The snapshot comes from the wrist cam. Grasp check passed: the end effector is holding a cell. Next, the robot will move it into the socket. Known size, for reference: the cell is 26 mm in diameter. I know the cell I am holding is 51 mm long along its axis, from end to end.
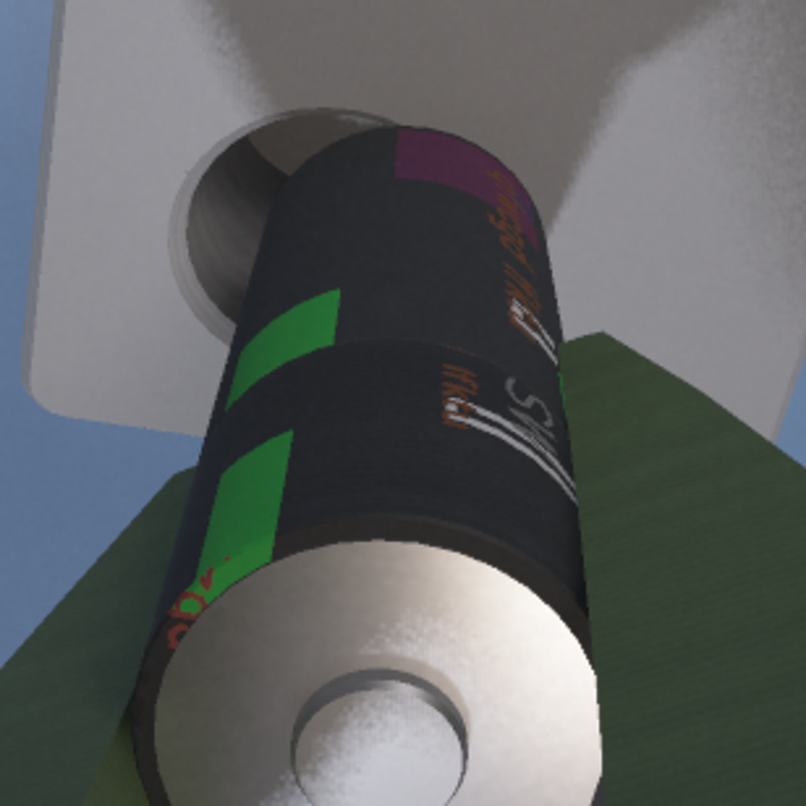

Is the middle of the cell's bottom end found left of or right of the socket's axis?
right
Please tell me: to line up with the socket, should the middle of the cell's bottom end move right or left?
left
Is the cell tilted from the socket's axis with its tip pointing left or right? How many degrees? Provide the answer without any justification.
right, 1°
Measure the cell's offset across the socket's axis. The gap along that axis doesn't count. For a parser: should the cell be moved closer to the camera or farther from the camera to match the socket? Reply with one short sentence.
It should be moved farther from the camera.
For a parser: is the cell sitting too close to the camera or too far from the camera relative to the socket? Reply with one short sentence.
It is too close to the camera.
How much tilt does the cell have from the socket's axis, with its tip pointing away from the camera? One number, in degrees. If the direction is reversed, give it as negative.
8
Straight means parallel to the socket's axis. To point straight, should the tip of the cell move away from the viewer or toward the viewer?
toward
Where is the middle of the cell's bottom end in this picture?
[403, 258]
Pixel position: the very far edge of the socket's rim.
[319, 366]
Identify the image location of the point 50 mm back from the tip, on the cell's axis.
[379, 739]
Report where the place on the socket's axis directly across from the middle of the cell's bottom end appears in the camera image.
[323, 287]
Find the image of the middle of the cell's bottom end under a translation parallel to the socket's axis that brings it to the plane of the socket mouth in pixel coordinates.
[405, 221]
